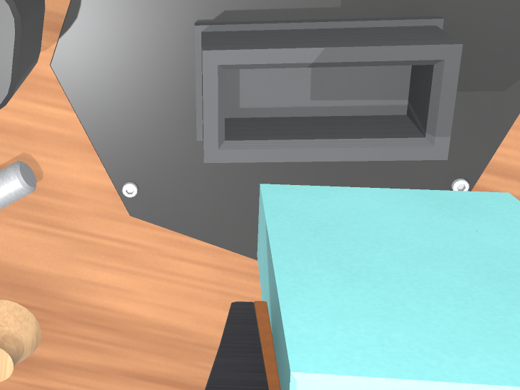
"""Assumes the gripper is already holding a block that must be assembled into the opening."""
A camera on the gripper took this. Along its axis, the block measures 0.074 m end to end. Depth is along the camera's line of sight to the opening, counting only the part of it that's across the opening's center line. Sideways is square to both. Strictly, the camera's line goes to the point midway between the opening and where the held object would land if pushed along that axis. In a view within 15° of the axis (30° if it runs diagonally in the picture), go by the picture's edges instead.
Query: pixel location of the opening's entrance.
[327, 106]
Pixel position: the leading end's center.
[378, 224]
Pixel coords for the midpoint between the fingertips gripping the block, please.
[437, 317]
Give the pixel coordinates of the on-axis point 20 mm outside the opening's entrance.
[342, 133]
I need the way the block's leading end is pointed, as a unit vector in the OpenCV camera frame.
[0.11, -0.21, 0.97]
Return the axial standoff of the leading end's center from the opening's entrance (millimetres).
47
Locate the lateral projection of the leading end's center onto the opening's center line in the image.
[367, 181]
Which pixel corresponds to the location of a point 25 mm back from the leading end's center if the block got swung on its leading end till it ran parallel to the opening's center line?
[412, 292]
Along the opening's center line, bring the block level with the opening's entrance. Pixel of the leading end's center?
[336, 140]
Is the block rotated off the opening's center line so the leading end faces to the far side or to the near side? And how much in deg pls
9° to the far side
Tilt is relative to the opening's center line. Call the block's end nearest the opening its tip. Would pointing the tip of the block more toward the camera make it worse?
No
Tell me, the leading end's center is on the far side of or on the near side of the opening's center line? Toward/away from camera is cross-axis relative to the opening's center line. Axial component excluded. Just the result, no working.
far side
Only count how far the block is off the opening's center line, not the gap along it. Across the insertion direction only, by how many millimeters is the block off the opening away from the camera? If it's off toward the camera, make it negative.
+11 mm
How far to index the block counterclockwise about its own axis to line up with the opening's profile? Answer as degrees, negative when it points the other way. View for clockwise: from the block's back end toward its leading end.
2
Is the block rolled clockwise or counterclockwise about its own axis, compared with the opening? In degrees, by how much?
2° clockwise
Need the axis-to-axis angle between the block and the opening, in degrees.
10
